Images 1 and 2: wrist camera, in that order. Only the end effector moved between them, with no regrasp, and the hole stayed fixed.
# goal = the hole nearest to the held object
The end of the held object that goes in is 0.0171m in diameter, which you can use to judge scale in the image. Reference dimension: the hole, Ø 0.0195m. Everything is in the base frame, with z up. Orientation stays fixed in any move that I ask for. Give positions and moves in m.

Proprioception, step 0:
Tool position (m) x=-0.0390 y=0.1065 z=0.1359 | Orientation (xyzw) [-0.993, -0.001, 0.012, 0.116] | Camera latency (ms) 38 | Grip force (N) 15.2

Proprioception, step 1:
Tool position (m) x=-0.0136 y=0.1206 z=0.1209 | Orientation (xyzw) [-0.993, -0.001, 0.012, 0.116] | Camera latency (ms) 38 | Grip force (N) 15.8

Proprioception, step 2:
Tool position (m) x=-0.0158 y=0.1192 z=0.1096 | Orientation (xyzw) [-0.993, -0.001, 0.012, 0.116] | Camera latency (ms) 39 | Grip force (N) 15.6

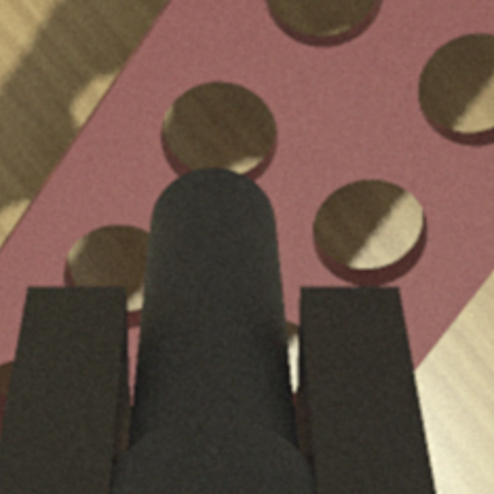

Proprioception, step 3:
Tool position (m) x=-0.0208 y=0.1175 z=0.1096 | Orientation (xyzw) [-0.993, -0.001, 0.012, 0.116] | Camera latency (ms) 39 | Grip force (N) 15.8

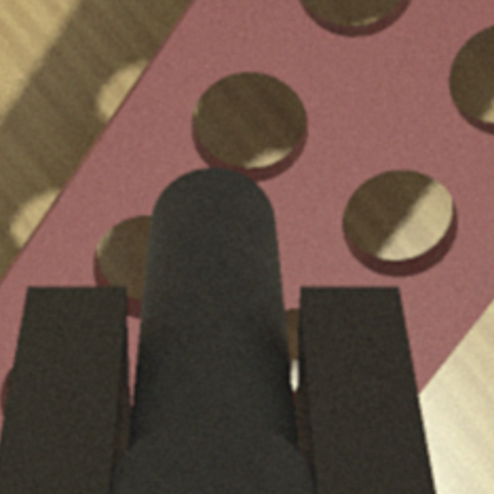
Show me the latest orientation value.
[-0.993, -0.001, 0.012, 0.116]

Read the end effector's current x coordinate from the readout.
-0.0208

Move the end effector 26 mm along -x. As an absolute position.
x=-0.0468 y=0.1175 z=0.1096

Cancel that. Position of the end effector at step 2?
x=-0.0158 y=0.1192 z=0.1096
